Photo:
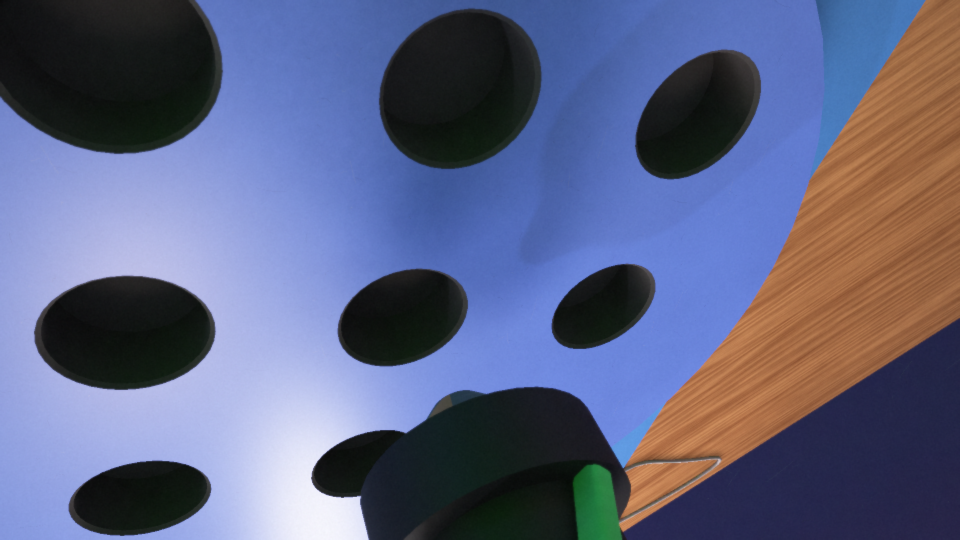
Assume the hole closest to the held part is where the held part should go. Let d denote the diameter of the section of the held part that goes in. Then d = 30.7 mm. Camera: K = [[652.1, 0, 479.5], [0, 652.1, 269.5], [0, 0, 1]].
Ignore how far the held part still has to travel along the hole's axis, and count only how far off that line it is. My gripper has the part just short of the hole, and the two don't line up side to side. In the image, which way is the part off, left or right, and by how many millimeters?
Right, 4 mm
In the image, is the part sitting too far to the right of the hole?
Yes
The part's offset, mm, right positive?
4 mm
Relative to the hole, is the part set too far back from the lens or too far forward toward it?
Too far back from the lens, 12 mm.
